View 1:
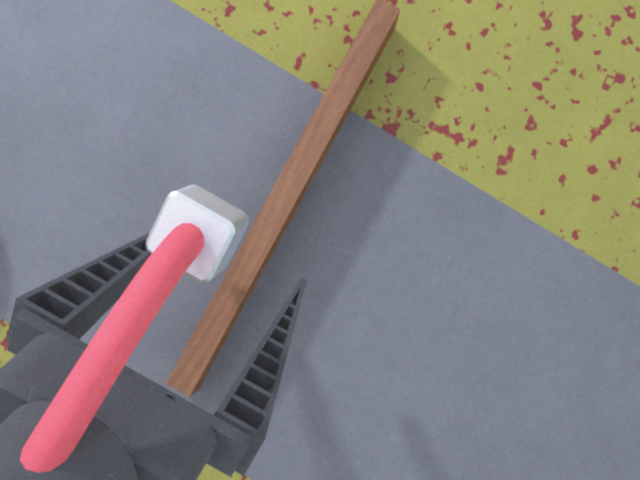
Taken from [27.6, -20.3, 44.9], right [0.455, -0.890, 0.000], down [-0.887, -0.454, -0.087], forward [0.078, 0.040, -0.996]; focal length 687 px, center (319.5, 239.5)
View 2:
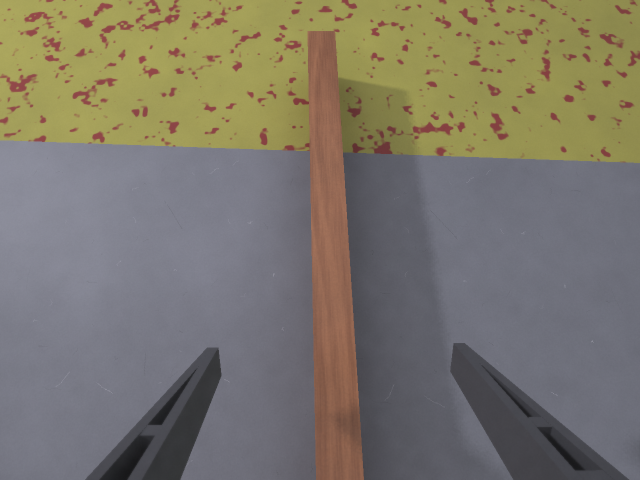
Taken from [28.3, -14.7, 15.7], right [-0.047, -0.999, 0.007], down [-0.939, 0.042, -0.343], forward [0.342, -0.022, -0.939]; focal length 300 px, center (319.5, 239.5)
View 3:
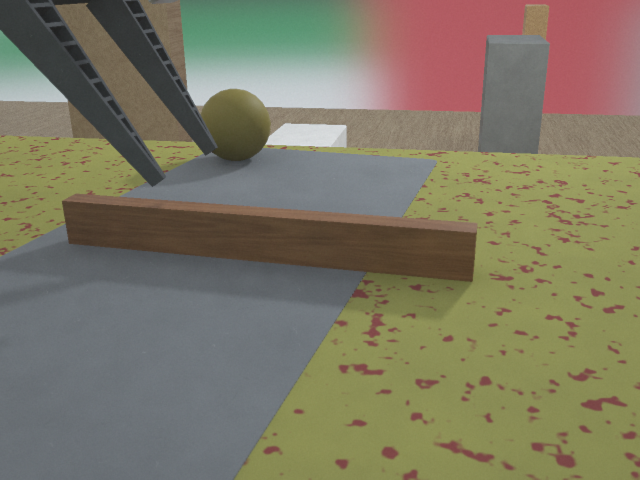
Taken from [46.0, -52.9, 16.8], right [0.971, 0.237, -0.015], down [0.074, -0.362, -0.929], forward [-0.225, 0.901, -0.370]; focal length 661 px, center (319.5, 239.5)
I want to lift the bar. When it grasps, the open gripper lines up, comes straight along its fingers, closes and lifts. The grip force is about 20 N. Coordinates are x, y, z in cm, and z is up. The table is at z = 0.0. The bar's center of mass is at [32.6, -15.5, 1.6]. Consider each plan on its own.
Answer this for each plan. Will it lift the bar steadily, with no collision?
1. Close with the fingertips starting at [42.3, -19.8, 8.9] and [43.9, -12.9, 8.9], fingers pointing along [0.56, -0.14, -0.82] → No
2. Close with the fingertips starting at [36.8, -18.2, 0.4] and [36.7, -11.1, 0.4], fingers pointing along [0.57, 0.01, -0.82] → Yes
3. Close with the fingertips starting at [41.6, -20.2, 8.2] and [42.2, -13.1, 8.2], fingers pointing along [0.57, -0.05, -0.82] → No
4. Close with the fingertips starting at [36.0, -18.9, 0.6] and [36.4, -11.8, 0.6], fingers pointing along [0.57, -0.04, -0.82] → Yes
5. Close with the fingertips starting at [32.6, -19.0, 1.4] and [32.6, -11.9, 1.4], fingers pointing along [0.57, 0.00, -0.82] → Yes
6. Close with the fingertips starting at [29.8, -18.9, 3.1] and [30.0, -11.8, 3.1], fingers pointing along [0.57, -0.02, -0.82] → Yes
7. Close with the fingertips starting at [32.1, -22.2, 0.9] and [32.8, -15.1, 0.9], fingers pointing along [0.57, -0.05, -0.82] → No
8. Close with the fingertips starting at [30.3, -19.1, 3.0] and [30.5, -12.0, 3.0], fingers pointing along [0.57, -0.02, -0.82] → Yes
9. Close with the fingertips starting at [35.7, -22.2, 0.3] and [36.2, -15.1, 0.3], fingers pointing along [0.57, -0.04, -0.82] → No
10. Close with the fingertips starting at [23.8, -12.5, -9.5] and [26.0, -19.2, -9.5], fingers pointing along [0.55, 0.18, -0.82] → No
